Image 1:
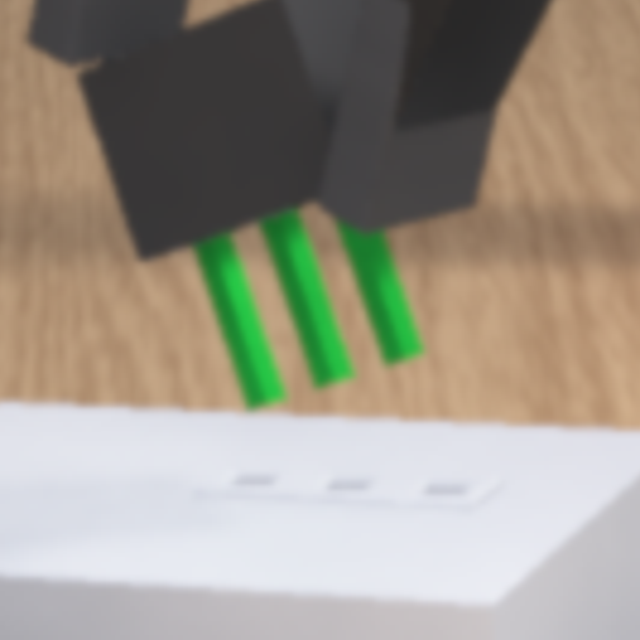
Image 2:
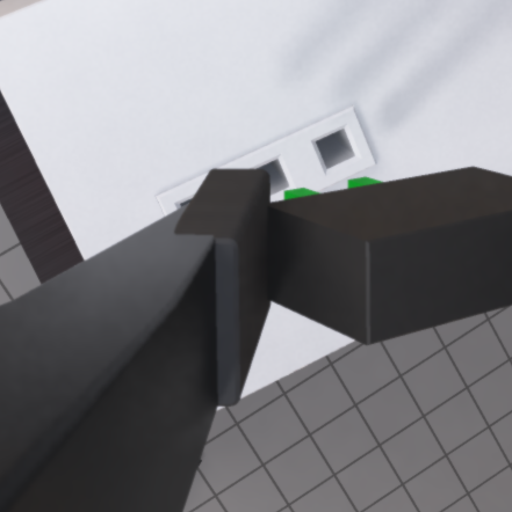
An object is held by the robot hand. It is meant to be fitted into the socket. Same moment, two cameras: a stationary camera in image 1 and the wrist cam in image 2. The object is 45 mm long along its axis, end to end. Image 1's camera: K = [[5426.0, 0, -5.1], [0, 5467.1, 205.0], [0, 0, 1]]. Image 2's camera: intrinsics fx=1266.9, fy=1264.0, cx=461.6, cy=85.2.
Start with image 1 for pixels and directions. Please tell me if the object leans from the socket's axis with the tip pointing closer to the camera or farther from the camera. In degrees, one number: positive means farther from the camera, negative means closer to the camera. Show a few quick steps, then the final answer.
If it were straight, the object would be seen about 76° from end-on
It's seen about 89° from end-on
Its back end leans 89 - 76 = 13° farther from the camera, so its tip points closer to the camera
Answer: -13
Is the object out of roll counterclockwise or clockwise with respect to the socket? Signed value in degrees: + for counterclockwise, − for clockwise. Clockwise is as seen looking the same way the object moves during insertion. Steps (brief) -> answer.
Across its tip, its midline runs from [257, 409] to [415, 357]
Matched to the socket, that would run from [234, 417] to [438, 348]
So it's rolled about 22° clockwise
Answer: -22
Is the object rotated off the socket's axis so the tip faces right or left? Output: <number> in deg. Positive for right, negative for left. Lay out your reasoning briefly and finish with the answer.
Tip at [335, 383]
30 mm back along its center line: [253, 142]
If it were straight, that would be at [323, 133]
The difference has a component of 70.5 px left
At about 8.5 px/mm, that's 70.5 / 8.5 = 8.3 mm
Its back end leans asin(8.3 / 30) = 16° that way, so its tip points right
Answer: 16
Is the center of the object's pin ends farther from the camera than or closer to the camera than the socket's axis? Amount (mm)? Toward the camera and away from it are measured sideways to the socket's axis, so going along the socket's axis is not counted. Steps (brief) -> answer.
Image 1: tip at [335, 383], socket at [346, 481]
Image 2: tip at [293, 200], socket at [270, 180]
Let g be the gap along the axis, d the offset away from image 1's camera, and s the offset to the right in image 1
s ≈ -0.8 mm
In image 1 it looks 11.6 mm out along the axis: 0.97 g + 0.26 d = 11.6
In image 2 it looks 4.7 mm out along the axis: 0.31 g + 0.95 d + 0.1 s = 4.7
Solving: g = 11.6 mm, d = 1.2 mm
Answer: 1.2 mm farther
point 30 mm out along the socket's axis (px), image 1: [334, 233]
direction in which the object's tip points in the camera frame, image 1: [0.32, 0.95, -0.04]
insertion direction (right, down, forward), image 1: [0.06, 0.98, 0.20]
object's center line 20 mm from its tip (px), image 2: [369, 226]
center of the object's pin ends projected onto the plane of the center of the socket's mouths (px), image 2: [278, 182]
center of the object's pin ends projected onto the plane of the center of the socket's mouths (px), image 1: [340, 479]
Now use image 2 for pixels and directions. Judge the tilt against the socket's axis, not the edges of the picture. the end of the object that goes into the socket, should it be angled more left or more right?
right
